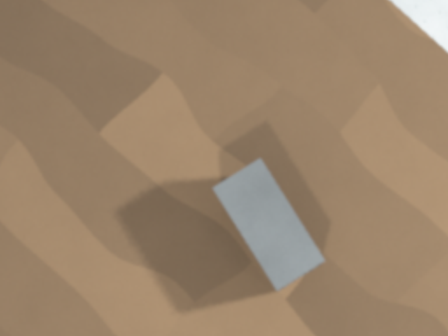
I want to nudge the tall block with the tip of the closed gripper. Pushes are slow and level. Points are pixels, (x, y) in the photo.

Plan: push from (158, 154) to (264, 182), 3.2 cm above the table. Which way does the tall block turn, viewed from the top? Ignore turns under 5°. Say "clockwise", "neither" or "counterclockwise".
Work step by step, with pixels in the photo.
In the photo, it goes mostly right.
The center of mass is at (269, 228).
The push's line passes above the center of mass.
Pushing right, above the center of mass, turns it clockwise.
Answer: clockwise
